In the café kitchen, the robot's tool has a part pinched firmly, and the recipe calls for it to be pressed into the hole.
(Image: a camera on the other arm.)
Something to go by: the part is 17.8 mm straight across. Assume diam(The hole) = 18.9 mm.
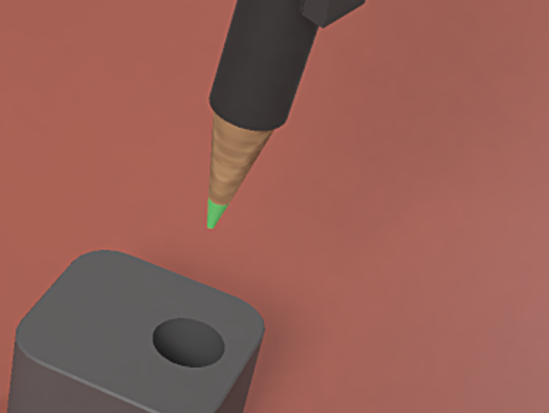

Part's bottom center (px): (210, 226)
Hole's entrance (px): (188, 342)
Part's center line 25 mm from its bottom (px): (236, 142)
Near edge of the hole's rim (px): (183, 366)
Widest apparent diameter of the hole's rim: 73 px
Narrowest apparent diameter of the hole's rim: 48 px
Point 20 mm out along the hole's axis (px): (201, 282)
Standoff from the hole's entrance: 0.039 m
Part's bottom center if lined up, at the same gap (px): (215, 222)
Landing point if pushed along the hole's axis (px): (184, 346)

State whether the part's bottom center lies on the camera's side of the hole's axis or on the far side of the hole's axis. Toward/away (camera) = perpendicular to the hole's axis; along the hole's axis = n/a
Camera's side

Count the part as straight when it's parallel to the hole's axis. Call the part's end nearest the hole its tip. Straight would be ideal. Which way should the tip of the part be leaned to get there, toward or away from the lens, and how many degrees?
Toward the lens, 3°

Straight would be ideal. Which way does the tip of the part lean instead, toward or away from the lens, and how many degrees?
Away from the lens, 3°
